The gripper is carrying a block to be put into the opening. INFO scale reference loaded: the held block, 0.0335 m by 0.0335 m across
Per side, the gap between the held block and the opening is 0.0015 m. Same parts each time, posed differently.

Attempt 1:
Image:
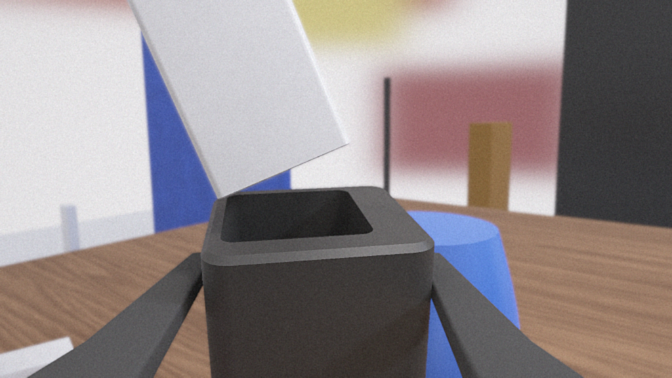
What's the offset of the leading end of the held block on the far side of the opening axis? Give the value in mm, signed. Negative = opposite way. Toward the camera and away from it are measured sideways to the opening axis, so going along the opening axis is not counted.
1

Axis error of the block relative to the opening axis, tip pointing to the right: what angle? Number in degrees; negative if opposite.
22

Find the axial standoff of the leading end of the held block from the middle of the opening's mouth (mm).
12

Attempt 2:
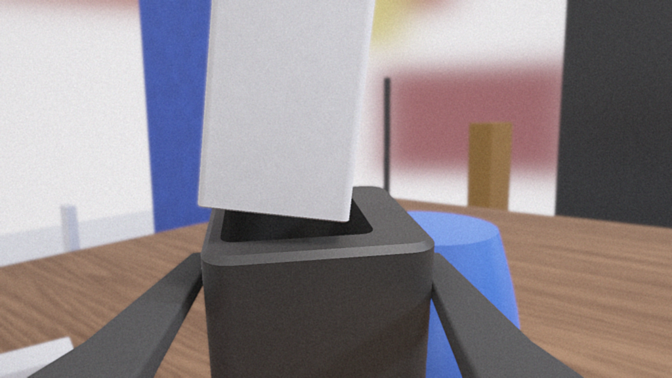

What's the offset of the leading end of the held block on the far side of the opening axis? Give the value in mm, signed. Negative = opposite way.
-6

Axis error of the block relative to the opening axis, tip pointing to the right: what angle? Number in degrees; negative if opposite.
-7

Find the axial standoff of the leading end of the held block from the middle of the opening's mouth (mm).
5

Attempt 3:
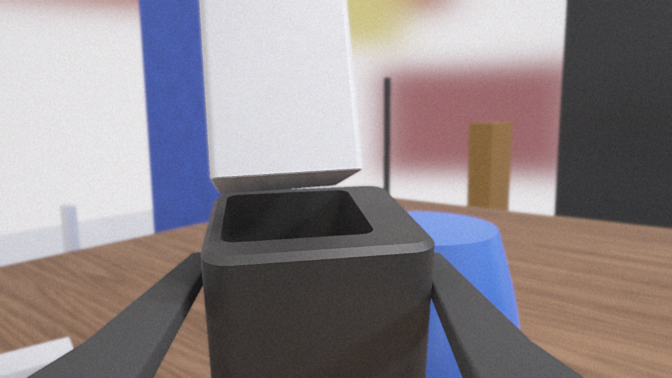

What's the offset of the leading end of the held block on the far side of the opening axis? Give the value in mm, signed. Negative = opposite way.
-6

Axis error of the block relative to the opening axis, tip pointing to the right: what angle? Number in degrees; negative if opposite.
3

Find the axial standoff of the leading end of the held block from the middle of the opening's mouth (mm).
10

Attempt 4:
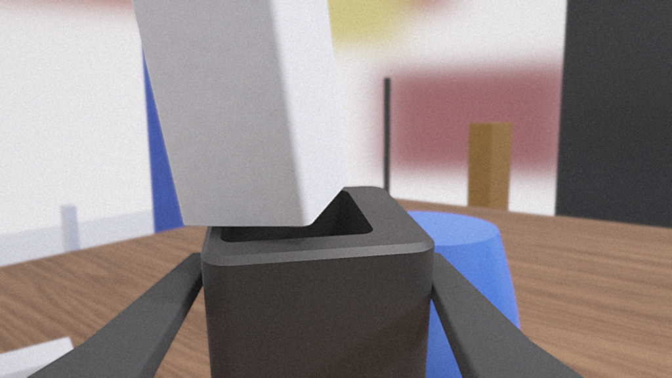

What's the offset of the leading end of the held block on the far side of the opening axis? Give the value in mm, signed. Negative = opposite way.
-2

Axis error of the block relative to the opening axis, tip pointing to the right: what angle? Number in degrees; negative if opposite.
7

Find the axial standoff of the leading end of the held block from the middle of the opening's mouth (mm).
4

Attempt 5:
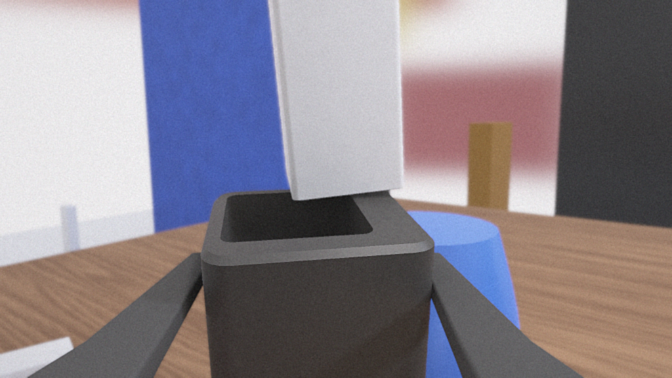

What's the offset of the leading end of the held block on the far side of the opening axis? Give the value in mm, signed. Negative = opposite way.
27

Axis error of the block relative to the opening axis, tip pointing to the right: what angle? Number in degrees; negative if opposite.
4

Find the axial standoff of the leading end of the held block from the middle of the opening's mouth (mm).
1

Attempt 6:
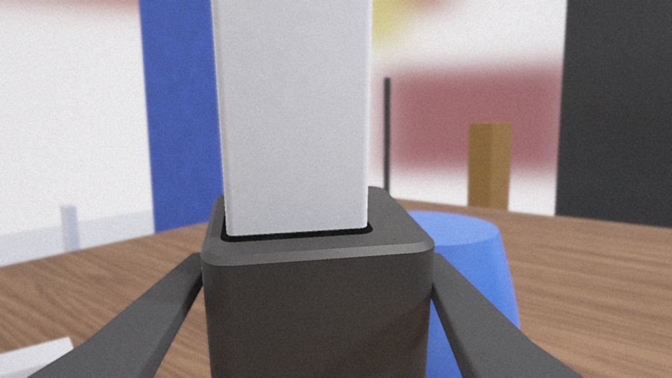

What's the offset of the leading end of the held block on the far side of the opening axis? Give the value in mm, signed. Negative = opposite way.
0

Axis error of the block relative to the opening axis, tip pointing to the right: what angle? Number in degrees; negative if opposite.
0

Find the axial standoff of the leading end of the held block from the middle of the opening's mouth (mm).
1

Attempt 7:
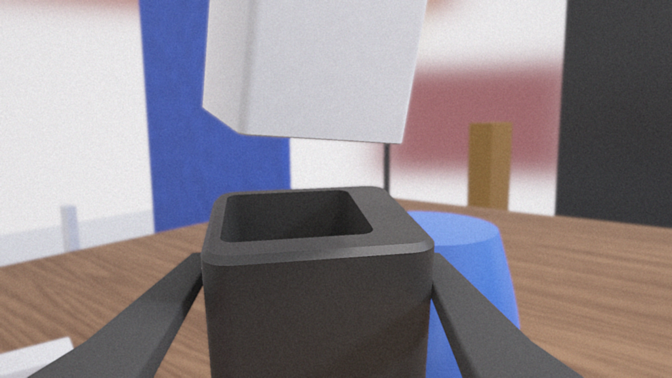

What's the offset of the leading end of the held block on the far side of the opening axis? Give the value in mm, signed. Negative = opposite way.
-20

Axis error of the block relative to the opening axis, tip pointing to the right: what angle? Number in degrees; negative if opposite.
-8

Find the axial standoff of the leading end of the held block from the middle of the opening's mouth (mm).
27

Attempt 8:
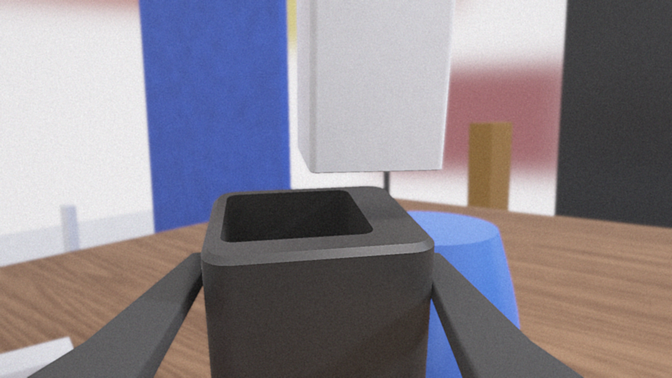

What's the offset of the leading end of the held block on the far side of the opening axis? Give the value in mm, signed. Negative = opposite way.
7

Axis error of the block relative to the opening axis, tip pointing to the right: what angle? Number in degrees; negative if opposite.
-1

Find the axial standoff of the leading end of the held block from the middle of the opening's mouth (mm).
14
